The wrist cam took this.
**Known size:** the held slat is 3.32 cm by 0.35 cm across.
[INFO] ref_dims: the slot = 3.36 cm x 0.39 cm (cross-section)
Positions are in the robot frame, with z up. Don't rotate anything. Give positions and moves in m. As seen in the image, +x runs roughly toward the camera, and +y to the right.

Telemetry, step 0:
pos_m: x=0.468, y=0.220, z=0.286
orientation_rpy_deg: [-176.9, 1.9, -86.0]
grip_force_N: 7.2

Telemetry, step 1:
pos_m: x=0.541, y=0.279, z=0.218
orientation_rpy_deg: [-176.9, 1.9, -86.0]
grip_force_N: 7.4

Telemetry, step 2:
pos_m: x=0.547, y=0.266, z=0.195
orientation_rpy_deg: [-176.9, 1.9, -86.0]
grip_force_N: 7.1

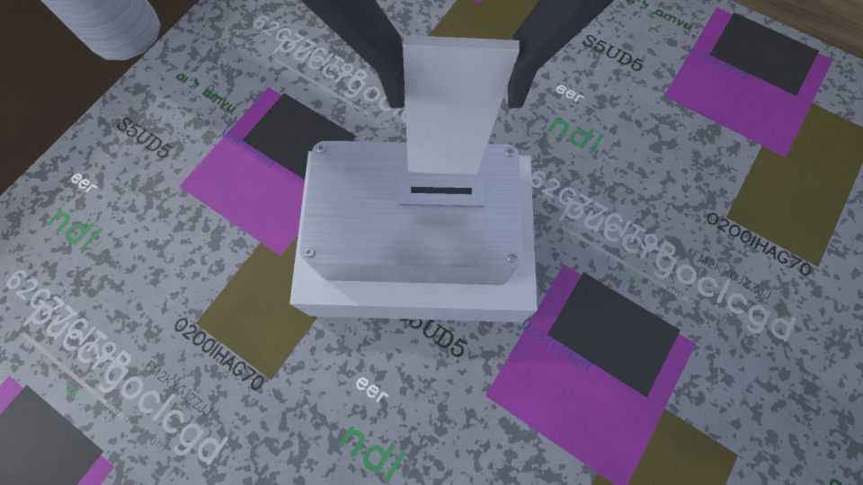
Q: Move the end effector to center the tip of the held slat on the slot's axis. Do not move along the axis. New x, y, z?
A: x=0.544, y=0.266, z=0.195
